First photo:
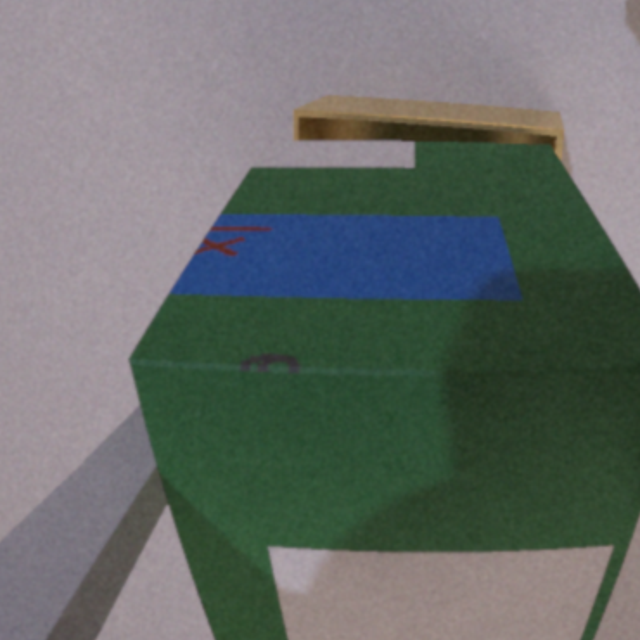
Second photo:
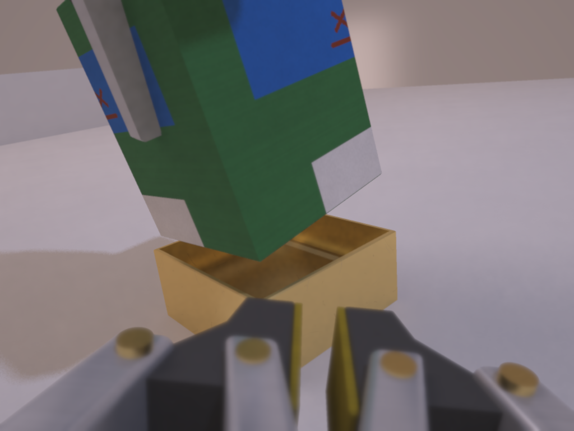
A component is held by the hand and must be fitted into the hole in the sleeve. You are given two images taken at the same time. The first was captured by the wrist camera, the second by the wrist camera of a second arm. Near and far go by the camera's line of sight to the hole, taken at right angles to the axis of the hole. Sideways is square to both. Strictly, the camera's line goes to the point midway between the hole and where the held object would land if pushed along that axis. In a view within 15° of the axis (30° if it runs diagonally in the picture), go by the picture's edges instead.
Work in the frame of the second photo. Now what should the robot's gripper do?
Swing the component's rear end 11° to the right and 2° away from the viewer, pivoting on its leading end. Then slide it straight in.
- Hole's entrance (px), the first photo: (418, 248)
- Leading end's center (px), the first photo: (408, 267)
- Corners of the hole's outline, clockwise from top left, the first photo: (298, 116), (556, 136), (529, 371), (301, 342)
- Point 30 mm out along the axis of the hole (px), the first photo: (392, 299)
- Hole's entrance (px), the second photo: (272, 240)
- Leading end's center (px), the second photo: (268, 206)
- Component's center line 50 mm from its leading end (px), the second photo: (218, 64)
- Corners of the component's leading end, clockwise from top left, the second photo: (161, 236), (273, 171), (382, 174), (260, 263)
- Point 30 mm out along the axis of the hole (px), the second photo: (262, 159)
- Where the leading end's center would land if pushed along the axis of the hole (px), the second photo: (272, 240)
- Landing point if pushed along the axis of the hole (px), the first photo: (418, 248)
